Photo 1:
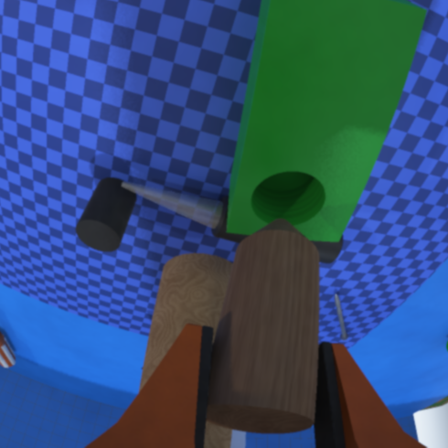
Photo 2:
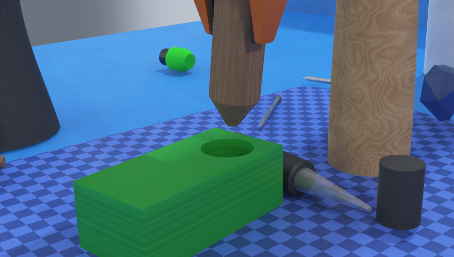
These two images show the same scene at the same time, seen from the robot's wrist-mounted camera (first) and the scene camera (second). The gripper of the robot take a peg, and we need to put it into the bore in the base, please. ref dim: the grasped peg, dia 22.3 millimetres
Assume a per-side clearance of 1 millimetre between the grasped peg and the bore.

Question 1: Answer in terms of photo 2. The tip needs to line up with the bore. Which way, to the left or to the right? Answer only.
Left

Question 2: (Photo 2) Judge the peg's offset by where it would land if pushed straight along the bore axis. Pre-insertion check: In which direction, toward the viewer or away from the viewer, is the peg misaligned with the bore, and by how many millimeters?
Toward the viewer, 2.9 mm

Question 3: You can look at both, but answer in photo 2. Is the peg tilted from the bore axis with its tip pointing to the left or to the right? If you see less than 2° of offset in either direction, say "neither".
Left

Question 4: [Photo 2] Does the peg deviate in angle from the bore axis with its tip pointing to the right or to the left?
Left

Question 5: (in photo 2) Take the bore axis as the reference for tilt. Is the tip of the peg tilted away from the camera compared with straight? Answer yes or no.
yes

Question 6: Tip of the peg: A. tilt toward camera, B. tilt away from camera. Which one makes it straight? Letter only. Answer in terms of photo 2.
A
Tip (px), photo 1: (280, 225)
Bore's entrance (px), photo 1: (288, 200)
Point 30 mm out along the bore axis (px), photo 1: (297, 276)
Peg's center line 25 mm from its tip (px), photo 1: (273, 293)
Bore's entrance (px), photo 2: (227, 147)
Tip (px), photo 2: (232, 124)
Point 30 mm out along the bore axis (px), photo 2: (226, 83)
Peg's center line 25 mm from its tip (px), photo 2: (236, 70)
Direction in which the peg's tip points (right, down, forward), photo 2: [-0.07, 0.90, 0.42]
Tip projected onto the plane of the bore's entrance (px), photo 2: (232, 149)
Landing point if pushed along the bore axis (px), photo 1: (278, 197)
